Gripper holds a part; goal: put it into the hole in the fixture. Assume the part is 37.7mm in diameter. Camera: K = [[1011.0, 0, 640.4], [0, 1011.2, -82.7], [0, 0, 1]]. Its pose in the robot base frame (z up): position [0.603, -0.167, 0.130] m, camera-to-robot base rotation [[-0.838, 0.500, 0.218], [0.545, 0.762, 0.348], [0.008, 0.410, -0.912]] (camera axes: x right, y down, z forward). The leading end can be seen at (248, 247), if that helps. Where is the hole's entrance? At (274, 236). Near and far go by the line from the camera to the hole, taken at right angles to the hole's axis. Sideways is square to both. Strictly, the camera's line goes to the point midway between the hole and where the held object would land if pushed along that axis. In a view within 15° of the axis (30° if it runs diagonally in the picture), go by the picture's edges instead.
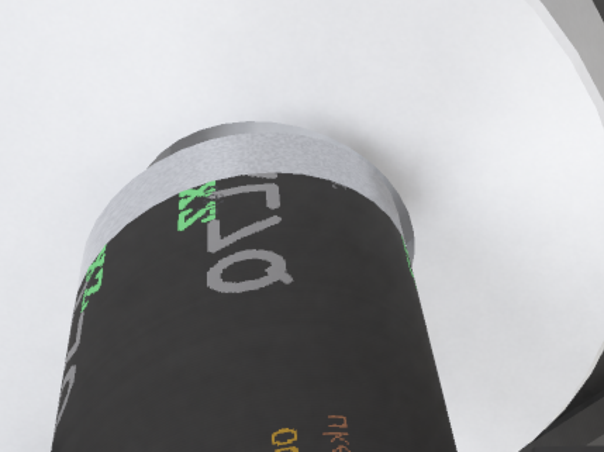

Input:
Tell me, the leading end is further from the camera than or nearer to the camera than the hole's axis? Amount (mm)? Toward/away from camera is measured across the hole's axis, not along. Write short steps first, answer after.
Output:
Leading end at (248, 247), hole at (274, 236)
Gap along the axis ≈ 8.5 mm
Pushed straight in, it lands at (270, 203)
Its miss has a component of 30.0 px nearer to the camera
Scale that way ≈ 5.64 px/mm
Offset = 30.0 / 5.64 = 5.3 mm
So: 5.3 mm nearer
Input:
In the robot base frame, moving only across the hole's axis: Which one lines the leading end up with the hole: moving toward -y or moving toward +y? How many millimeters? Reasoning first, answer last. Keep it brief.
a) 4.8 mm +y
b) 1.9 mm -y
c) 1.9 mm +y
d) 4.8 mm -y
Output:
Move to the right ≈ 2.5 mm, along [-0.49, 0.87, 0.00]
Move further from the camera ≈ 5.3 mm, along [0.87, 0.49, 0.00]
y: 2.5 × 0.87 + 5.3 × 0.49 = 4.8 mm
So: a
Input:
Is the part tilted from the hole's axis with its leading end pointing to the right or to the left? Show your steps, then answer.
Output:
Leading end at (248, 247)
20 mm back along its center line: (254, 366)
If it were straight, that would be at (186, 375)
The difference has a component of 58.2 px to the right
At about 9.19 px/mm, that's 58.2 / 9.19 = 6.3 mm
Its back end leans asin(6.3 / 20) = 18° that way, so its leading end points to the left
So: left
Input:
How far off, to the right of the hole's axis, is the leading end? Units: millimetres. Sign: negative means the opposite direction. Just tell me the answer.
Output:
-2.5
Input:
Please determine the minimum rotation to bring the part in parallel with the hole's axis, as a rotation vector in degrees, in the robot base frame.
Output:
[12, 17, 0]
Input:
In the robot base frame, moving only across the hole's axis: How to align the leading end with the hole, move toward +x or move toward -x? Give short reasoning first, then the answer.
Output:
Move to the right ≈ 2.5 mm, along [-0.49, 0.87, 0.00]
Move further from the camera ≈ 5.3 mm, along [0.87, 0.49, 0.00]
x: 2.5 × -0.49 + 5.3 × 0.87 = 3.4 mm
So: +x
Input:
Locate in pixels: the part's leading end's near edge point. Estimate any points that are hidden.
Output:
(292, 138)
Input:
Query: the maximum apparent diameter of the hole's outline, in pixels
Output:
286
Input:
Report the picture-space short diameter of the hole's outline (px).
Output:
212
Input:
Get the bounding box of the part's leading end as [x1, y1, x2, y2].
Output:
[101, 137, 382, 349]
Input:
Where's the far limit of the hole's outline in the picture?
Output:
(230, 329)
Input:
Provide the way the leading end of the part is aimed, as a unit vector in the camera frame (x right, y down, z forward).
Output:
[-0.36, -0.39, 0.85]
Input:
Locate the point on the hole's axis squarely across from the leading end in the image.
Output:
(253, 282)
